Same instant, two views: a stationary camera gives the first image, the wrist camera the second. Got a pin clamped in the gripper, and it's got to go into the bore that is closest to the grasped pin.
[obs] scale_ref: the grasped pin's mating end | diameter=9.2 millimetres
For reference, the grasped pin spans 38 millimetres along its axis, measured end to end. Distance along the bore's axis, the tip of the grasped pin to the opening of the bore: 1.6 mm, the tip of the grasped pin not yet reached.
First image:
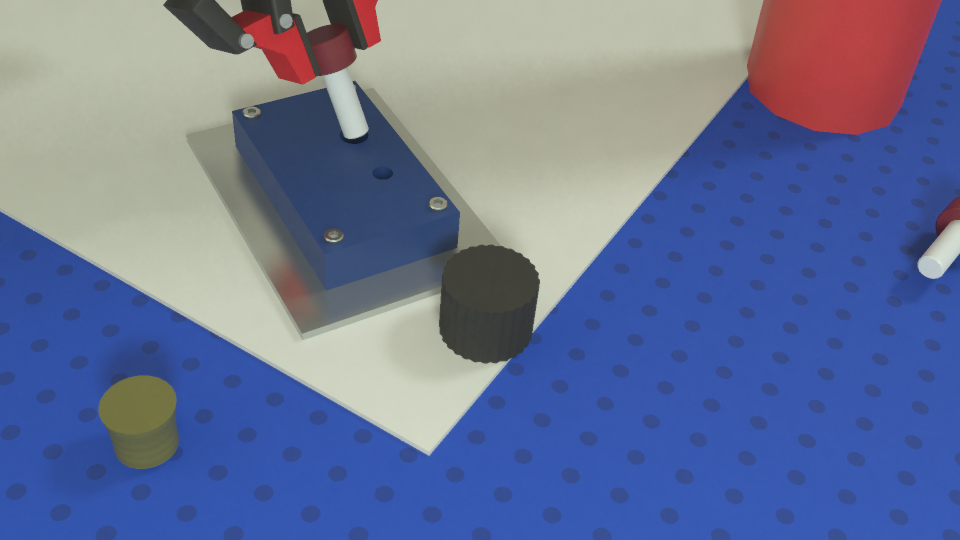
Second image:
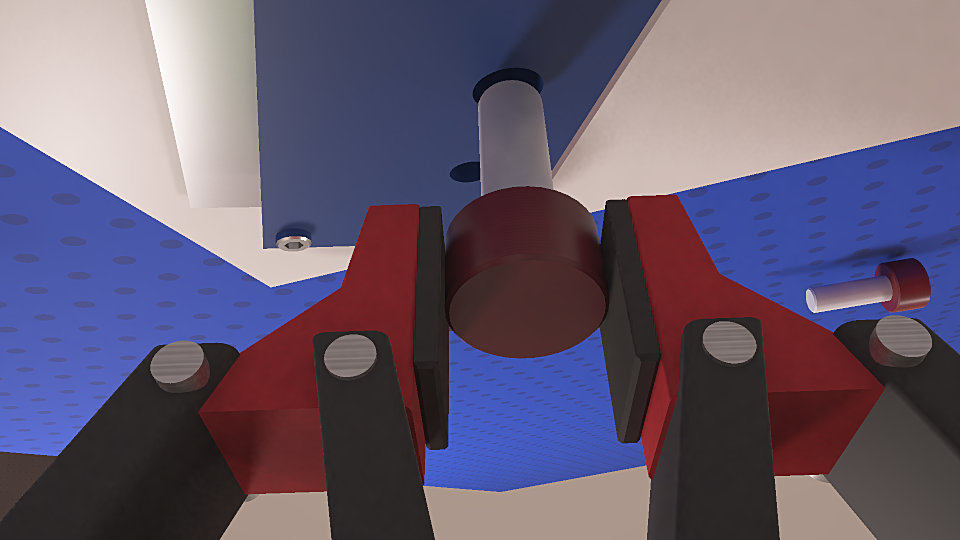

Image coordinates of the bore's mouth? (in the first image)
[354, 135]

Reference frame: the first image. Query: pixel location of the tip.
[356, 133]

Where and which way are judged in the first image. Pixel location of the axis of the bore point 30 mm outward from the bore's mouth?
[353, 63]

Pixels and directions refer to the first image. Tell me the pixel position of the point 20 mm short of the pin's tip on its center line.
[338, 82]

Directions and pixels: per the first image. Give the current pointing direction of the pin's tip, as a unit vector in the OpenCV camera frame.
[0.25, 0.81, 0.53]

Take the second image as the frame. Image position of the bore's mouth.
[508, 89]

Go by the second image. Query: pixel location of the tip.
[510, 105]

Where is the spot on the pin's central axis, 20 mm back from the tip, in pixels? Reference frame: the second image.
[518, 201]

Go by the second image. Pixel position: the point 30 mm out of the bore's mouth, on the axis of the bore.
[543, 287]

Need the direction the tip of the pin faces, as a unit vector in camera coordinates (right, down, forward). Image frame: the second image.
[-0.02, -0.74, 0.67]

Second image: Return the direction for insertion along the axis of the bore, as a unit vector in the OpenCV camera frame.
[-0.14, -0.92, 0.36]

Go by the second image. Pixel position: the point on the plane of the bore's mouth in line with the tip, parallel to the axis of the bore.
[508, 95]

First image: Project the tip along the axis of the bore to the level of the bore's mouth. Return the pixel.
[356, 137]

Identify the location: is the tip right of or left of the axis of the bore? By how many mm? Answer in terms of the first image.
1.0 mm right

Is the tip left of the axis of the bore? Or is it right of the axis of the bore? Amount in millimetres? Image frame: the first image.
1.0 mm right

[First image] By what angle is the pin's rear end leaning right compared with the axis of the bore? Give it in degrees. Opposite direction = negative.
-18

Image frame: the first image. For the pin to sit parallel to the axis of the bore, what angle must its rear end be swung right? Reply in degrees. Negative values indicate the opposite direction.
18

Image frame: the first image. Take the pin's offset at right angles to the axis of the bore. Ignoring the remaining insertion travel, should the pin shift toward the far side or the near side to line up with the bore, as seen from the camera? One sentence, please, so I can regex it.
It should shift toward the far side.

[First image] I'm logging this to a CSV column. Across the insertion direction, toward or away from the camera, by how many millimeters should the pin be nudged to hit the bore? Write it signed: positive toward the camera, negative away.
-1.1

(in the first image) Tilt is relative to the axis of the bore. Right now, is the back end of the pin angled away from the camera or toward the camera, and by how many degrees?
Away from the camera, 13 degrees

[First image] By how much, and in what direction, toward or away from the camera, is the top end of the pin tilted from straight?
13° away from the camera

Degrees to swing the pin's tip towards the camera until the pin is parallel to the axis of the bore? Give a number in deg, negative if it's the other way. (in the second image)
21
